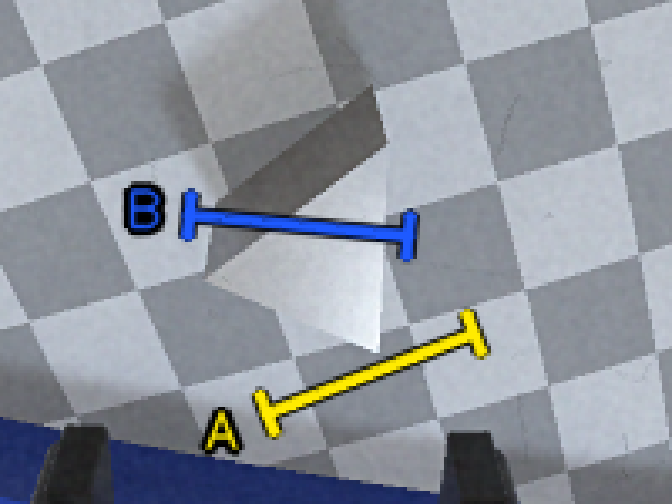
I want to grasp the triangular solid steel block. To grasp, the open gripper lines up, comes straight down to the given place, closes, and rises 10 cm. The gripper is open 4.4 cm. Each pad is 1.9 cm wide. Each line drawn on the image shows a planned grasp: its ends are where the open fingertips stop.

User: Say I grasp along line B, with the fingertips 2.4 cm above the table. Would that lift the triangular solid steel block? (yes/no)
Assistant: yes
